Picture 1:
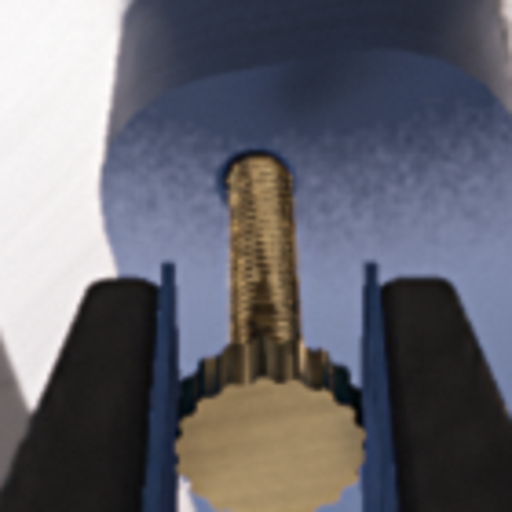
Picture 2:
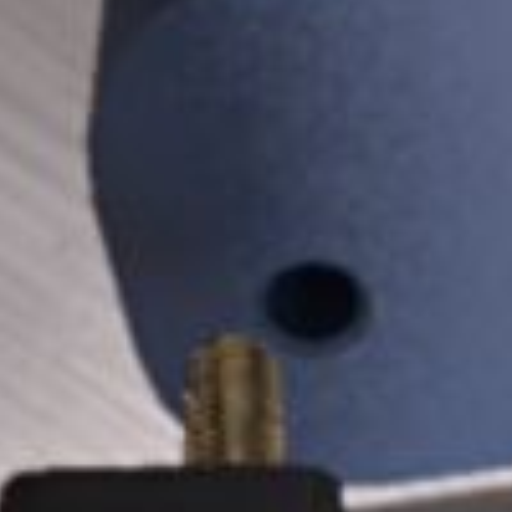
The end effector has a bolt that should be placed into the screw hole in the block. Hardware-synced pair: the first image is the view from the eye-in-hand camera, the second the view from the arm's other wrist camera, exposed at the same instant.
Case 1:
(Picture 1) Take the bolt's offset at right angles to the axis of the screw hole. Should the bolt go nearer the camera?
No
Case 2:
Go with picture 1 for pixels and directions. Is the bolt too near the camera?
Yes
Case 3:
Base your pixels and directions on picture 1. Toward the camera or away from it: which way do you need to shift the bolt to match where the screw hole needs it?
Away
